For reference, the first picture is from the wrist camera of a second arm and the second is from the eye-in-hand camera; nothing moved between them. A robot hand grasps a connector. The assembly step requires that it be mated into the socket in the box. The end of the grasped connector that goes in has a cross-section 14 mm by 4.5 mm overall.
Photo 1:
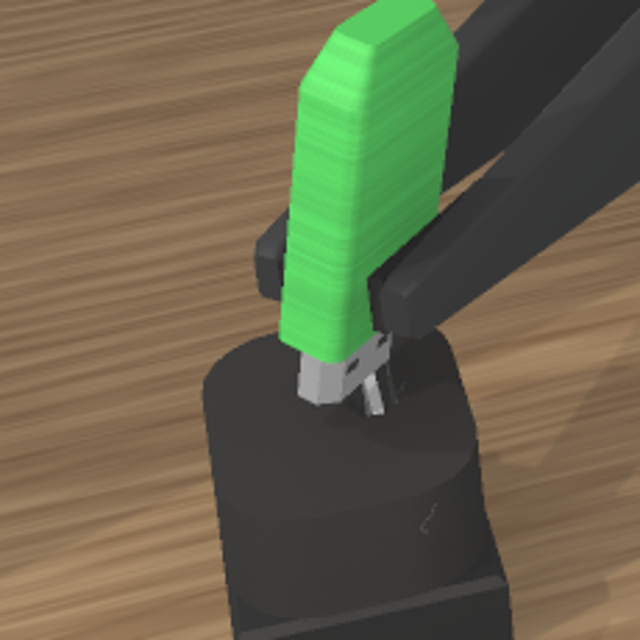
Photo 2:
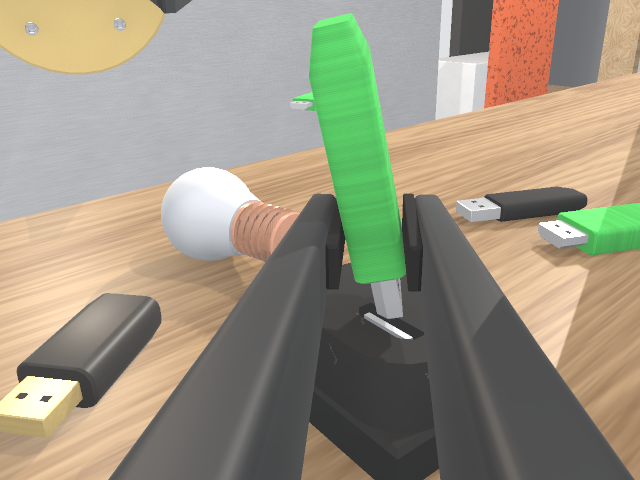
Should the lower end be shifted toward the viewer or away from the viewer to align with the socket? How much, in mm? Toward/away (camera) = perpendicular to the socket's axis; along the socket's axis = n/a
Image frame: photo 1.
Away, 2.5 mm

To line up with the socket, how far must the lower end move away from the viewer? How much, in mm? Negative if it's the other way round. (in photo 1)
+2.5

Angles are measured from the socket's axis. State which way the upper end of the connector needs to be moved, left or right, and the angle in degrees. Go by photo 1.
Left, 10.5 degrees

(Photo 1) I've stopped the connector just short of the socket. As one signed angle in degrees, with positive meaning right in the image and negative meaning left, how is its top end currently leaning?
10.5°

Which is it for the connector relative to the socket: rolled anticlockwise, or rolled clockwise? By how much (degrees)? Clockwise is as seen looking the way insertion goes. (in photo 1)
Clockwise, 42.9°

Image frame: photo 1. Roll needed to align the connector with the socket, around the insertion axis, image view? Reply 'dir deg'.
ccw 42.9

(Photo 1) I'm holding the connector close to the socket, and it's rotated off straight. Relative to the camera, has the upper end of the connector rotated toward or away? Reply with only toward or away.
toward

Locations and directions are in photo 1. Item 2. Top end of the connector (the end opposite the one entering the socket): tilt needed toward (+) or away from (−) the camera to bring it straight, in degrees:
-5.0°
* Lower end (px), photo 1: (349, 373)
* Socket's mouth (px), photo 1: (370, 378)
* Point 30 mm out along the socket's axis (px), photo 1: (342, 162)
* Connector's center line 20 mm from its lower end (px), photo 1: (363, 236)
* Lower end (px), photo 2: (389, 298)
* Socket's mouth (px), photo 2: (387, 321)
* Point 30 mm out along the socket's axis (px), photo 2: (392, 158)
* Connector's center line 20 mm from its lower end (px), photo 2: (369, 198)
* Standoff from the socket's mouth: 2.9 mm
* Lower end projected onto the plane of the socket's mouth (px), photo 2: (389, 312)
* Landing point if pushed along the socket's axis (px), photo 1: (351, 393)

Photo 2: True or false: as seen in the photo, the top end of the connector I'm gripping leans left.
True
